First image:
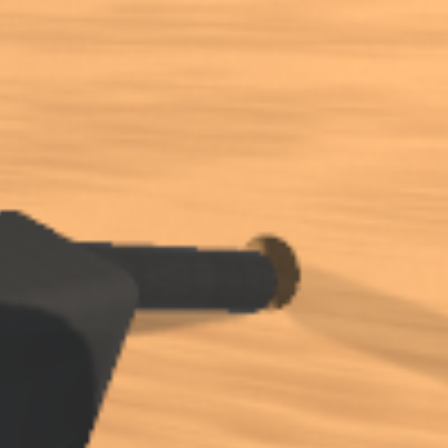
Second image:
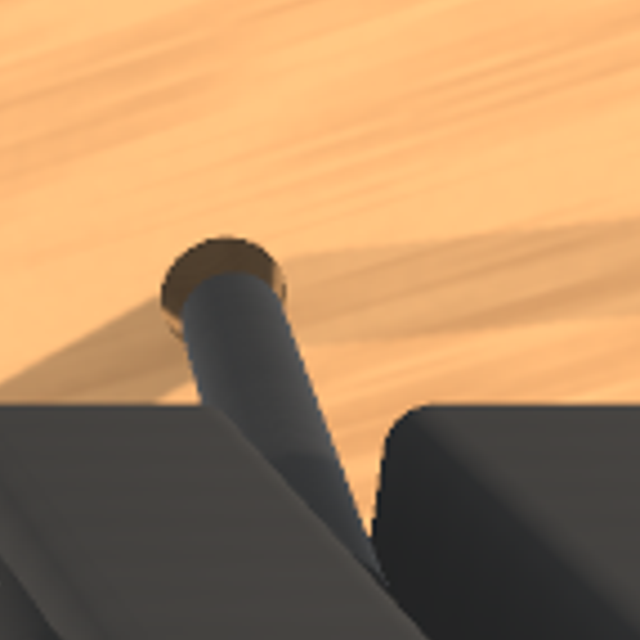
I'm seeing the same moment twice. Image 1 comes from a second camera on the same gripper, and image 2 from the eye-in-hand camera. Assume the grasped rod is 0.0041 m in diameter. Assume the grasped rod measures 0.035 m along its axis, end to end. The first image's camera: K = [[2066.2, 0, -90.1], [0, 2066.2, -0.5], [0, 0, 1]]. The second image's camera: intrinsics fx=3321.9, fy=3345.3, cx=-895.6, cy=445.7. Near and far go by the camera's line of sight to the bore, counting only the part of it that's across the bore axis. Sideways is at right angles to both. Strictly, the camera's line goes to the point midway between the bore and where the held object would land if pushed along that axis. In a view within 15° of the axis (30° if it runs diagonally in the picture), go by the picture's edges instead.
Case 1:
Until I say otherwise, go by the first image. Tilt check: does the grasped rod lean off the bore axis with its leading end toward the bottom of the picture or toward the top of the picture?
Down
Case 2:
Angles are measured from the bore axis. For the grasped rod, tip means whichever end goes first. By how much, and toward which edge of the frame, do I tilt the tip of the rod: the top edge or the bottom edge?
3° toward the top edge
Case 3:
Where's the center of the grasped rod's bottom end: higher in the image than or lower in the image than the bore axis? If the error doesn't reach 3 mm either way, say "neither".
neither
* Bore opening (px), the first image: [267, 272]
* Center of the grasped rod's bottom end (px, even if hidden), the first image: [257, 281]
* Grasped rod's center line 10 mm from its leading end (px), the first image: [157, 278]
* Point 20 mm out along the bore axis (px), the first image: [73, 283]
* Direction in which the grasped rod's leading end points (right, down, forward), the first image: [0.74, 0.11, 0.66]
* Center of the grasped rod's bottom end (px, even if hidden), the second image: [231, 316]
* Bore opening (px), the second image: [222, 295]
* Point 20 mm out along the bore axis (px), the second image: [310, 462]
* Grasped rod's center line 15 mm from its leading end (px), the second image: [266, 428]
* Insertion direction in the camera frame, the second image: [0.15, -0.35, 0.93]
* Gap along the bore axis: 1.1 mm
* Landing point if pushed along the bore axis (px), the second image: [226, 307]
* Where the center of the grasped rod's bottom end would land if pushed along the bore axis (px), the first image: [267, 281]
